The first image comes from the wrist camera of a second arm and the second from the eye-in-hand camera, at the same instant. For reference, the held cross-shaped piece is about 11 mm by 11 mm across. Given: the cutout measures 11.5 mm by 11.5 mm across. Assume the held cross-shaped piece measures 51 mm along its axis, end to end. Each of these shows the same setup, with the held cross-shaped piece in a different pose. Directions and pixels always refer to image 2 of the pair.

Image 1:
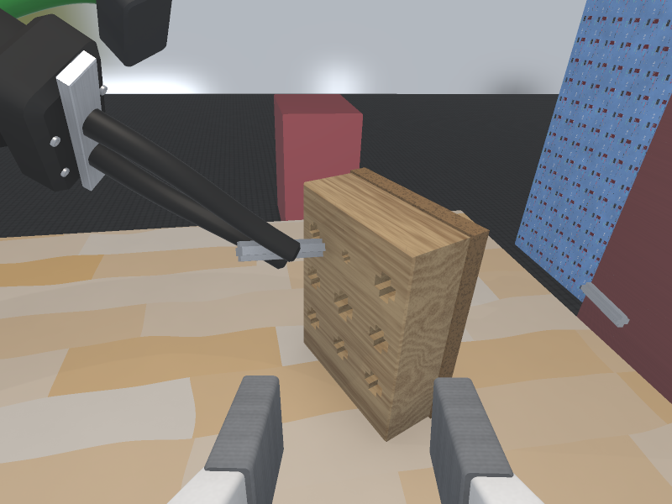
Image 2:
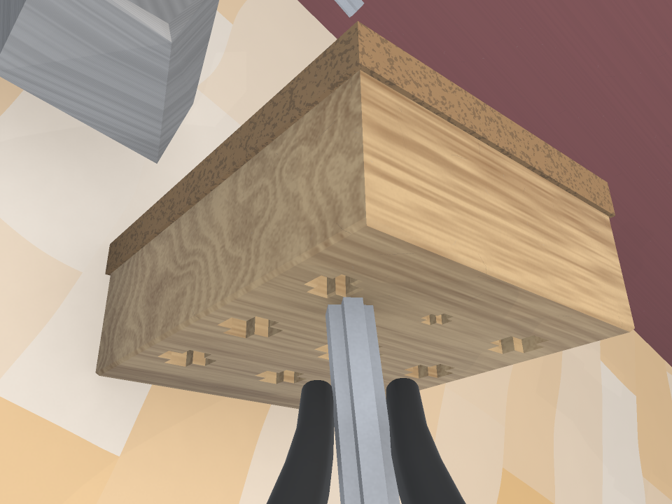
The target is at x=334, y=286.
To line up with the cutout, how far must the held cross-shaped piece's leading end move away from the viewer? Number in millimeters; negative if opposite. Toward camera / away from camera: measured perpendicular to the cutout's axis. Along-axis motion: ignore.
-11
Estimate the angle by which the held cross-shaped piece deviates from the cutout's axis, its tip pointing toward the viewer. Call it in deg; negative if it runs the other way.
-11
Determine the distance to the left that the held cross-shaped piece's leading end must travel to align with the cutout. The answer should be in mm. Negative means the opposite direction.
3
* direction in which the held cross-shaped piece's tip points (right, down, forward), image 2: [-0.08, -0.79, 0.61]
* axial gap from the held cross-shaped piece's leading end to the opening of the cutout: 1 mm

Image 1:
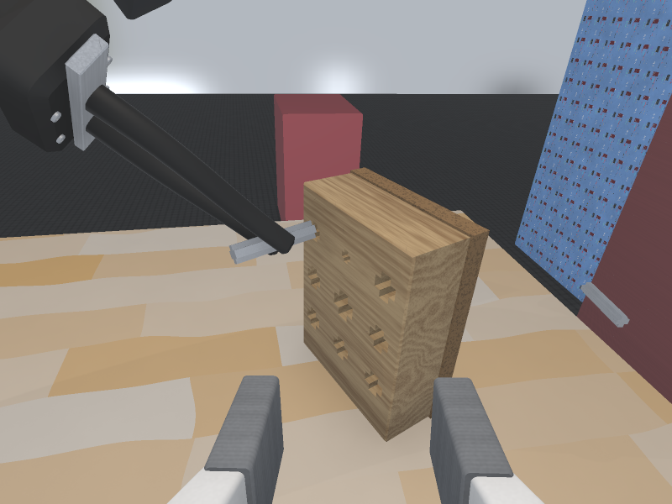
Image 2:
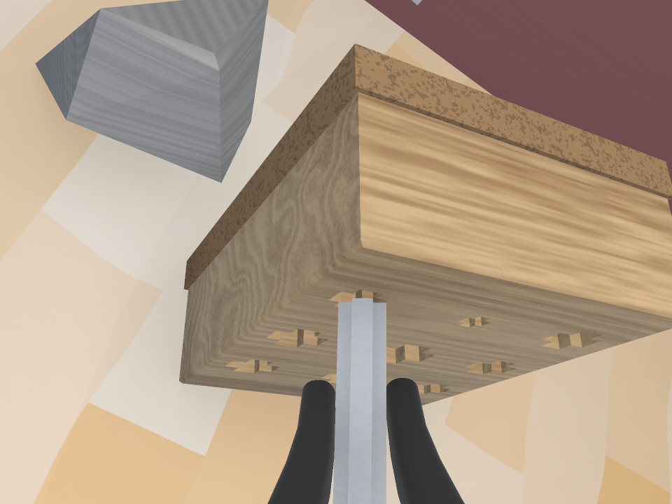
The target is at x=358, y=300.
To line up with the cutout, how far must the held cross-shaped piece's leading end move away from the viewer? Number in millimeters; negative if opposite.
2
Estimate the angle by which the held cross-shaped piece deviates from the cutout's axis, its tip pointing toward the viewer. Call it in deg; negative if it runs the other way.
3
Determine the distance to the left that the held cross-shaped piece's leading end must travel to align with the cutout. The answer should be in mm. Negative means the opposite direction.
1
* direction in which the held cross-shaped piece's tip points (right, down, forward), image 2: [0.03, -0.93, 0.36]
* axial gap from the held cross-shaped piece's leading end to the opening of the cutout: 2 mm

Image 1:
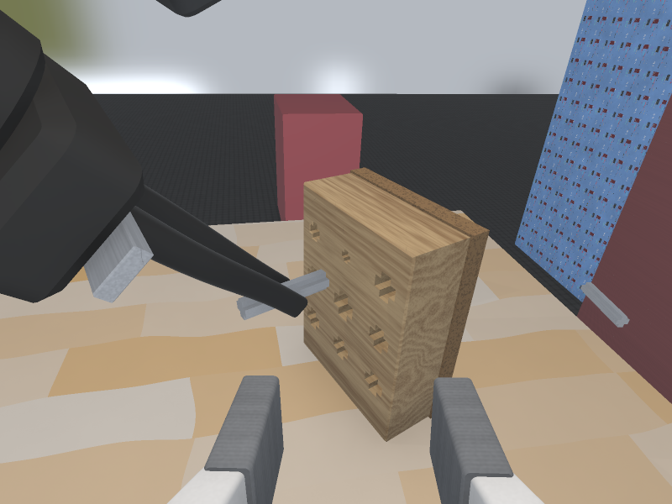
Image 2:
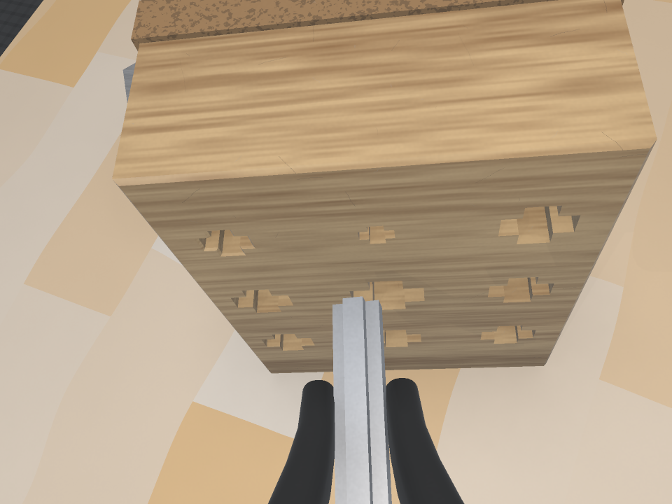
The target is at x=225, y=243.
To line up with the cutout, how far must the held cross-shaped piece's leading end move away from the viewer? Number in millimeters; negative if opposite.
-8
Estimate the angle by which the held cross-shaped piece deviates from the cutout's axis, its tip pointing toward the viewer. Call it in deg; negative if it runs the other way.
0
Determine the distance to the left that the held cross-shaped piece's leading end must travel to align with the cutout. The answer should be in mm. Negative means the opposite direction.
31
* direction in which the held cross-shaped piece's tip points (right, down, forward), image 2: [-0.01, -0.90, 0.44]
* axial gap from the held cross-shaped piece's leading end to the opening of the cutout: 10 mm
